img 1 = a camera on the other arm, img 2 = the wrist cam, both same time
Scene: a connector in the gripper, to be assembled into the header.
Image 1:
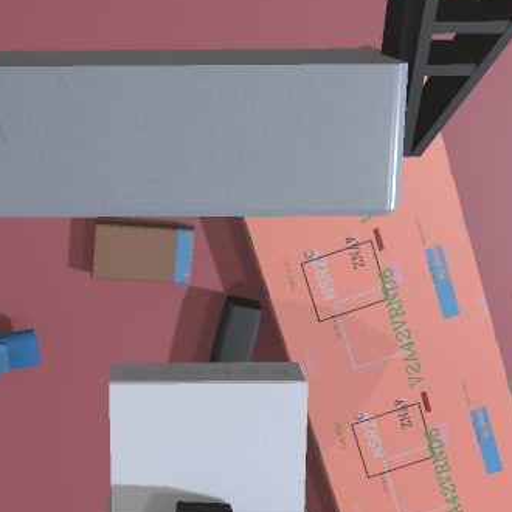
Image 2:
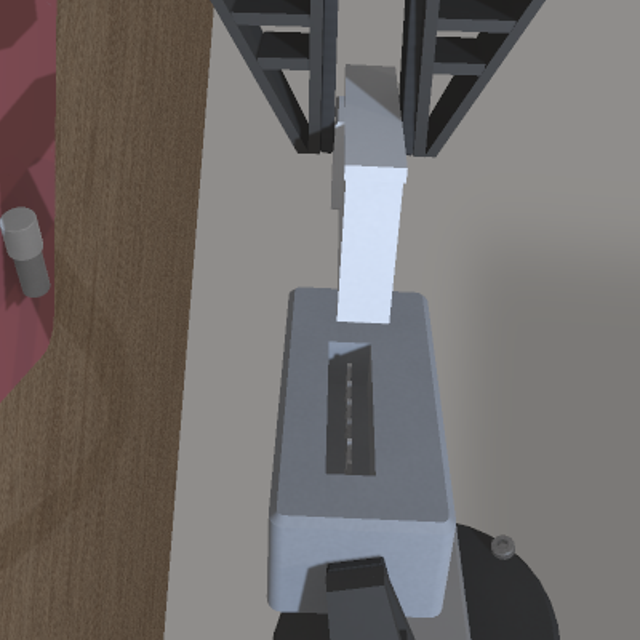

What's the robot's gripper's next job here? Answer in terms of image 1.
It's lined up and straight, so guide it straight in.
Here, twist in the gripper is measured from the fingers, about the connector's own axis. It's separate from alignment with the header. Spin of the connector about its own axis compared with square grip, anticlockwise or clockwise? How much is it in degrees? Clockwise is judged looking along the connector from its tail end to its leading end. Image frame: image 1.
0.0 degrees
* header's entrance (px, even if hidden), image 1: [208, 191]
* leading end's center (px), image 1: [206, 371]
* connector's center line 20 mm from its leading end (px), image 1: [206, 494]
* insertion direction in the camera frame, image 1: [-0.01, -0.98, -0.21]
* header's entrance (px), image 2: [350, 402]
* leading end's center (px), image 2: [361, 260]
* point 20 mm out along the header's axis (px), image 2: [358, 300]
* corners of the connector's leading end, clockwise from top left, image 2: [338, 206], [381, 208], [388, 325], [336, 323]
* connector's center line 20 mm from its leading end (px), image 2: [371, 135]
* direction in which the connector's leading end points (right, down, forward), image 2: [-0.05, 0.87, 0.48]
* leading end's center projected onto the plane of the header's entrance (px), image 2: [350, 402]
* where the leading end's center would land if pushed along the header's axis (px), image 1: [208, 191]
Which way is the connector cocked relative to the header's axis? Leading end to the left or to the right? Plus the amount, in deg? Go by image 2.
0.0 degrees
